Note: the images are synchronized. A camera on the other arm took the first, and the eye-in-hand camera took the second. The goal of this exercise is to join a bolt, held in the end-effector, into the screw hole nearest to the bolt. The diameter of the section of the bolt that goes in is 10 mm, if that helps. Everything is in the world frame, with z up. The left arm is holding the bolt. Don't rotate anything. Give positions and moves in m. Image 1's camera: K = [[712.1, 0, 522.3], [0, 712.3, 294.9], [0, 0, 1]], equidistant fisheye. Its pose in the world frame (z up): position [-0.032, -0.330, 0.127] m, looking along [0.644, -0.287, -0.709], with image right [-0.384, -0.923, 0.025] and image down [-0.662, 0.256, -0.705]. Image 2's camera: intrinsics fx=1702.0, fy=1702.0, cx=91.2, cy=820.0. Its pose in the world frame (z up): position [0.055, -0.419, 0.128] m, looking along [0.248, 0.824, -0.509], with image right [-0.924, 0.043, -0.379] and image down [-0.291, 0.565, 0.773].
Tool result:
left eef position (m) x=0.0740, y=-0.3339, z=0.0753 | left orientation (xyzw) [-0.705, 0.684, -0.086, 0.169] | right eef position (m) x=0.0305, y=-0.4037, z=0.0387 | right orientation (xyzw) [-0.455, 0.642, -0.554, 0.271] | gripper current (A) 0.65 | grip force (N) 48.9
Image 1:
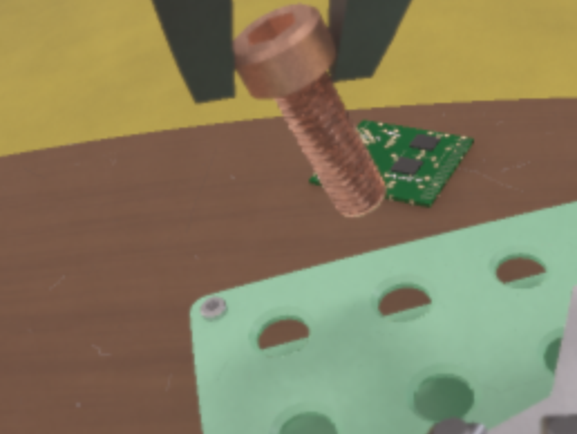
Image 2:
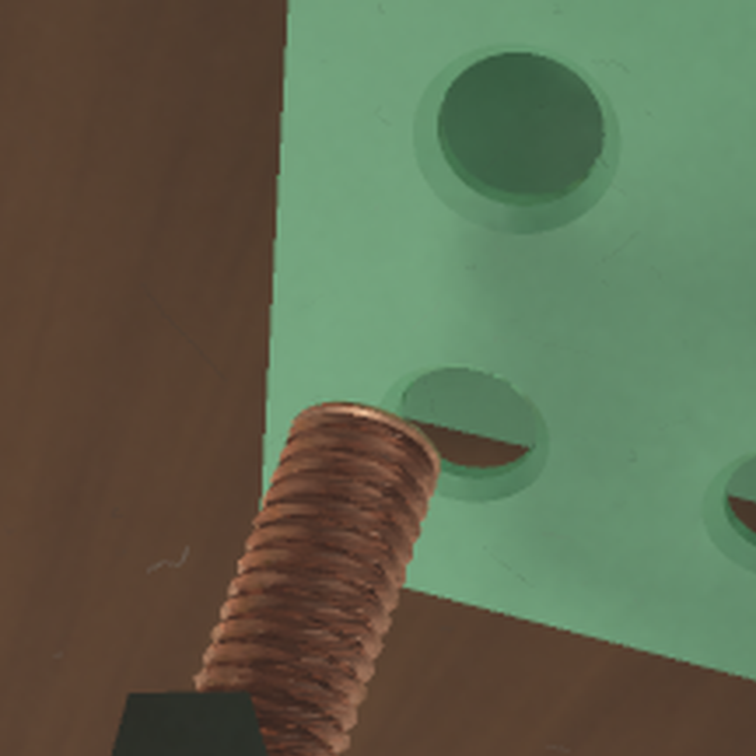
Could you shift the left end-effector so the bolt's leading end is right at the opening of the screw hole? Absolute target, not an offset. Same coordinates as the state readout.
x=0.0721, y=-0.3390, z=0.0498
